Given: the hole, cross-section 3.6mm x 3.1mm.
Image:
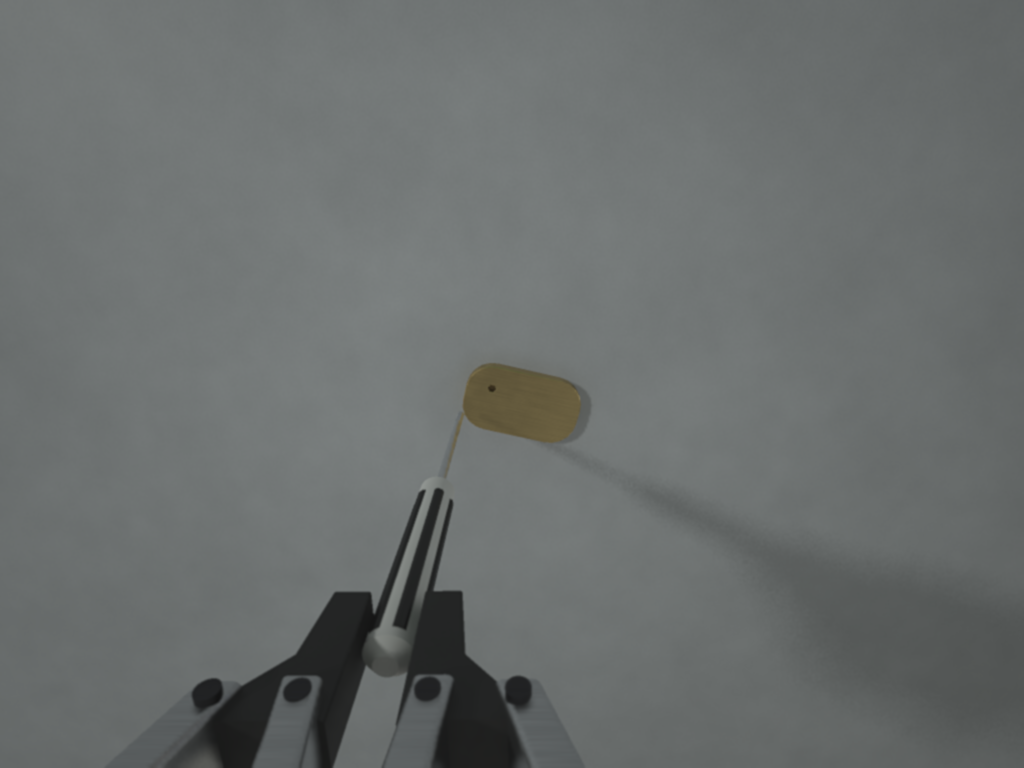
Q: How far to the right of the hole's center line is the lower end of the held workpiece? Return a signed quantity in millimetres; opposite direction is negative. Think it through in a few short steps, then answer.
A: Tip at (460, 414), hole at (491, 388)
Gap along the axis ≈ 8.2 mm
Pushed straight in, it lands at (462, 407)
Its miss has a component of 25.6 px to the left
Scale that way ≈ 2.31 px/mm
Offset = 25.6 / 2.31 = 11.1 mm
So: -11.1

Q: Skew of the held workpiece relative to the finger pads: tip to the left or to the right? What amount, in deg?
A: right, 1°

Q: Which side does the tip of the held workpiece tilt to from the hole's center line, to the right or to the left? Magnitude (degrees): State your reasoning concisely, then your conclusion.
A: Tip at (460, 414)
50 mm back along its center line: (443, 470)
If it were straight, that would be at (446, 471)
The difference has a component of 2.8 px to the left
At about 2.99 px/mm, that's 2.8 / 2.99 = 0.9 mm
Its back end leans asin(0.9 / 50) = 1° that way, so its tip points to the right
So: right, 1°

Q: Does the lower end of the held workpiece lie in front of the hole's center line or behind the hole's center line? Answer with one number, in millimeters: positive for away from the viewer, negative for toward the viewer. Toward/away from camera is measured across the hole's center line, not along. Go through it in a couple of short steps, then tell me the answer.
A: Tip at (460, 414), hole at (491, 388)
Gap along the axis ≈ 8.2 mm
Pushed straight in, it lands at (462, 407)
Its miss has a component of 23.3 px away from the viewer
Scale that way ≈ 2.15 px/mm
Offset = 23.3 / 2.15 = 10.8 mm
So: 10.8

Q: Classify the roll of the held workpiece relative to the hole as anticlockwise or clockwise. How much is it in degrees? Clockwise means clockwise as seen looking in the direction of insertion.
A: Can't tell exactly from this view: somewhere between 4° clockwise and 30° anticlockwise. I'd look again from closer, or from another side.

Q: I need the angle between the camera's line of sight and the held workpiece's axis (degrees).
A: 23°

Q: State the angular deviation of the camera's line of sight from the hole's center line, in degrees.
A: 20°
